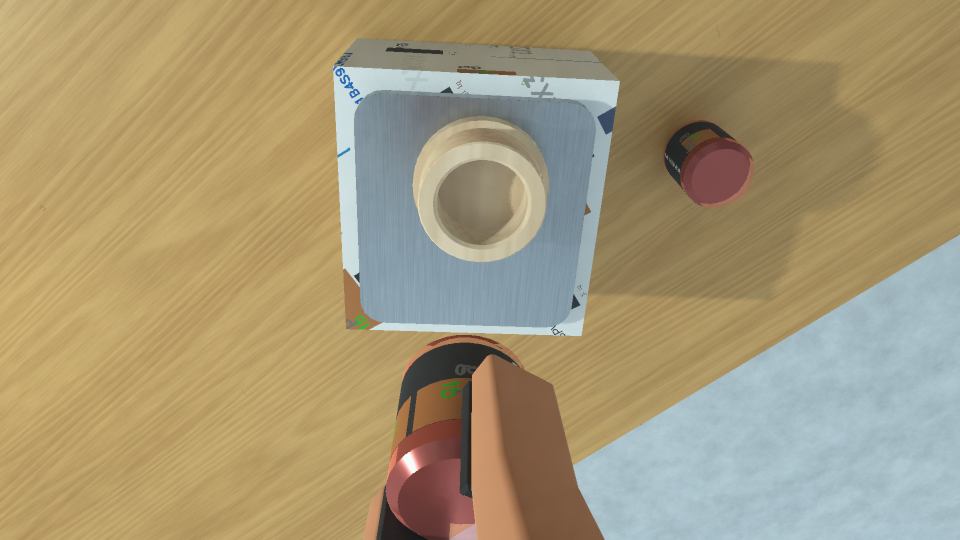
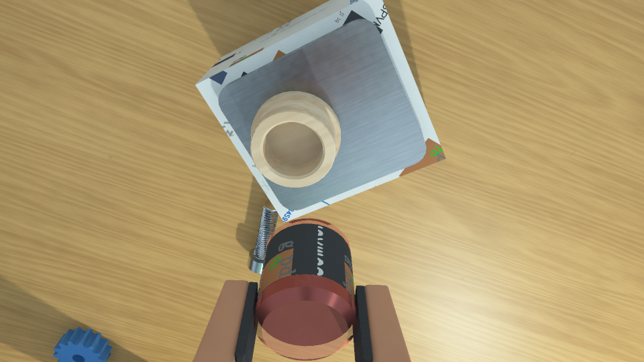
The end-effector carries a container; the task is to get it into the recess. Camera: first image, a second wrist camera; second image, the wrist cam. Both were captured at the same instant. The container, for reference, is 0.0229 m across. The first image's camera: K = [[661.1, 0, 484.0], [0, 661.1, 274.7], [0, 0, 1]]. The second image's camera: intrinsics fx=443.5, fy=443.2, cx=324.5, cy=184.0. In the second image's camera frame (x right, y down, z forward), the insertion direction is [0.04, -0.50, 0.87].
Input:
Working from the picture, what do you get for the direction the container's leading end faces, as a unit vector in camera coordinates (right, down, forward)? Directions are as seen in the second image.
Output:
[-0.01, -0.50, 0.86]
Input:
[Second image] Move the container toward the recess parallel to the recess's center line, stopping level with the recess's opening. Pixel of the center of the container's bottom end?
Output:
(319, 151)
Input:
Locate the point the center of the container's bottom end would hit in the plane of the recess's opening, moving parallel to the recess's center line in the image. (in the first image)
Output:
(463, 238)
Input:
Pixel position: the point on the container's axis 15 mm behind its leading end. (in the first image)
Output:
(463, 436)
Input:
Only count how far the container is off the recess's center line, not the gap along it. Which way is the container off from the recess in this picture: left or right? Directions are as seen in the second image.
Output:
right
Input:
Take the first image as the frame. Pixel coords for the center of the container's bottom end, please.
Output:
(465, 378)
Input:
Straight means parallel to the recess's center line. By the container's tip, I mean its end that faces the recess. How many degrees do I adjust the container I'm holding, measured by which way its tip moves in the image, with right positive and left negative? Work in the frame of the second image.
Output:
2.6°
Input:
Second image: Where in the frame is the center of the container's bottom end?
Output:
(308, 248)
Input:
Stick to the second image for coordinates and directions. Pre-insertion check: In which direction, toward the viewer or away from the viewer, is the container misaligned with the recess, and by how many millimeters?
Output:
Toward the viewer, 2.1 mm
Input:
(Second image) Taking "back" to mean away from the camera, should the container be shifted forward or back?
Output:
back
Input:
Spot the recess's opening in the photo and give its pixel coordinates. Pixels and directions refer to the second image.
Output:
(292, 151)
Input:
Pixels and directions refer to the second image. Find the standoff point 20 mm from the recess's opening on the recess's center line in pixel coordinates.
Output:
(286, 175)
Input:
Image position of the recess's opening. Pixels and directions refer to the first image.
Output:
(482, 205)
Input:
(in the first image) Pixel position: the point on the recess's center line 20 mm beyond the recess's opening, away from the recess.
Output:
(485, 237)
